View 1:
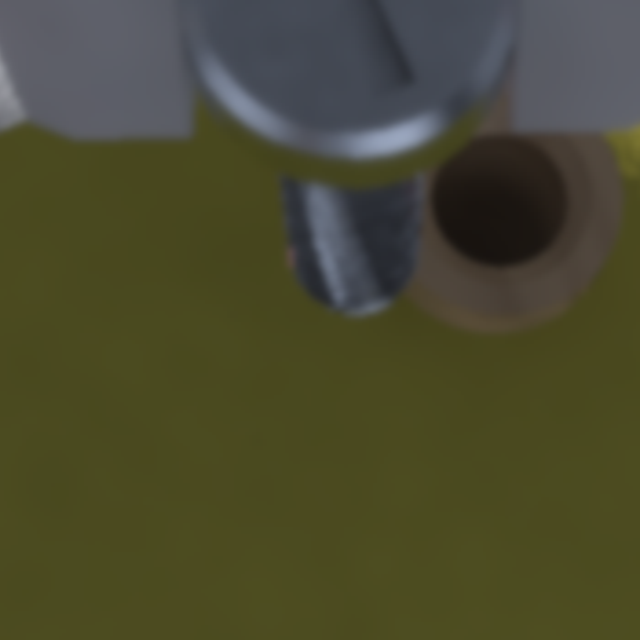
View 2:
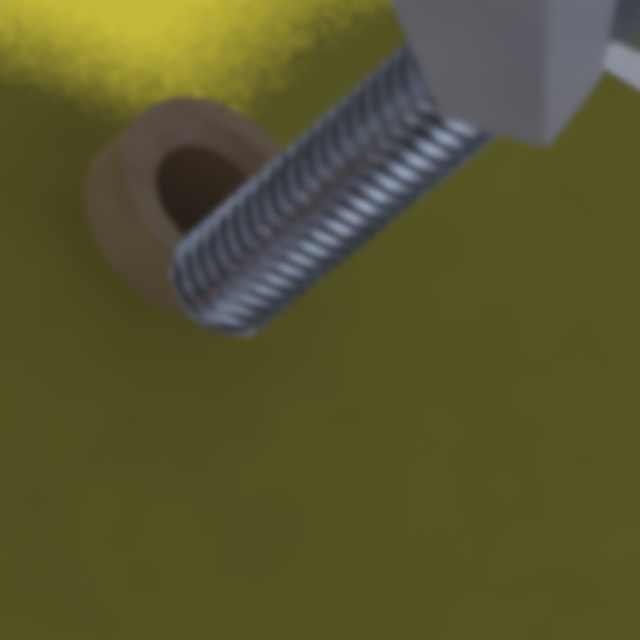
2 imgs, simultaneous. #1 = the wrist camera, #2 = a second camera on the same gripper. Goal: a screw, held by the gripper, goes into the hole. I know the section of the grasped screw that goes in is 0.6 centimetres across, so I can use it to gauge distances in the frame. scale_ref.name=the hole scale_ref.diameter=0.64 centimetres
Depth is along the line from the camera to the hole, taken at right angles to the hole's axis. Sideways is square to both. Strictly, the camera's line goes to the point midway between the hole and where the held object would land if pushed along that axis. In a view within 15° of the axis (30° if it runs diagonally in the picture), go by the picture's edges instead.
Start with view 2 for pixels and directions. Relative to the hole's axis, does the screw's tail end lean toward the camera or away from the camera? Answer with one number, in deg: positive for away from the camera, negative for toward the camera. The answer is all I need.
-4
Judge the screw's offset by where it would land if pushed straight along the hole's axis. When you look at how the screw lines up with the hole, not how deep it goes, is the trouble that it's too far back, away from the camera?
No
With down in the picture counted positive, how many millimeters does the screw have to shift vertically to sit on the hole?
-3.7 mm
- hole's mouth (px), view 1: [501, 195]
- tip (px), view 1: [354, 251]
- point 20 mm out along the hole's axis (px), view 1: [557, 78]
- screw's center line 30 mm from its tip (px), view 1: [351, 67]
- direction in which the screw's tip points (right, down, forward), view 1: [-0.04, 0.19, 0.98]
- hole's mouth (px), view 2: [218, 189]
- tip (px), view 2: [219, 286]
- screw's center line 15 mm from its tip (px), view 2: [380, 150]
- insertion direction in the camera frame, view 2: [-0.65, 0.47, 0.60]
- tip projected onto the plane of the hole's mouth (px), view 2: [198, 304]
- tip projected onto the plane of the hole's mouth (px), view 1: [351, 261]
